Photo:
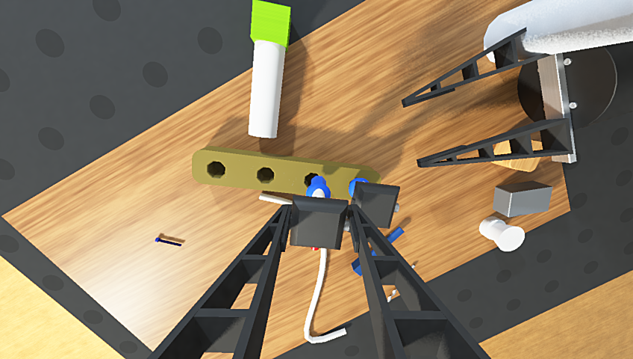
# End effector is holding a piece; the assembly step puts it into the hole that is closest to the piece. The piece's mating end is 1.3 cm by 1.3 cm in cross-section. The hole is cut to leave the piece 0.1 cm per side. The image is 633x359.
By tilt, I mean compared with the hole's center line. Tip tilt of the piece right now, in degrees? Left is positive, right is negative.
-7°
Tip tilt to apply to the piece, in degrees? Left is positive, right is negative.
+7°
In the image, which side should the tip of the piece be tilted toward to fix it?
Left
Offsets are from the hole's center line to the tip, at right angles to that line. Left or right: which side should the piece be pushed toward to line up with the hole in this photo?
left
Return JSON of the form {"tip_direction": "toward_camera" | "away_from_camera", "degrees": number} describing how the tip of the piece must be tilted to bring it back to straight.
{"tip_direction": "away_from_camera", "degrees": 4}
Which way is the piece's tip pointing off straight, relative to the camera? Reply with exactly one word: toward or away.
toward
